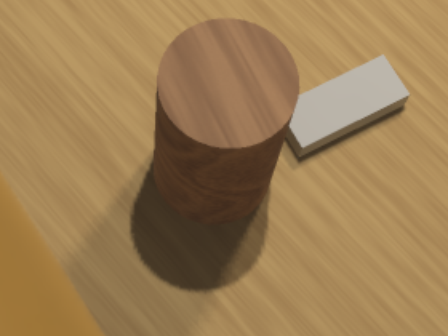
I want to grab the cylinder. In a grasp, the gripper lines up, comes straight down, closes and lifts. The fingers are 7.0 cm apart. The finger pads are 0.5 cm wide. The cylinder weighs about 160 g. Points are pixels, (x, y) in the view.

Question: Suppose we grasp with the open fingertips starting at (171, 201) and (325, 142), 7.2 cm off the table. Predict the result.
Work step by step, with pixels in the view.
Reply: Way in: clear.
The fingers overlap it by 3.2 cm from their tips.
They meet a corner or a slope.
That's too steep for friction to hold.
Answer: It slips out as the fingers close.
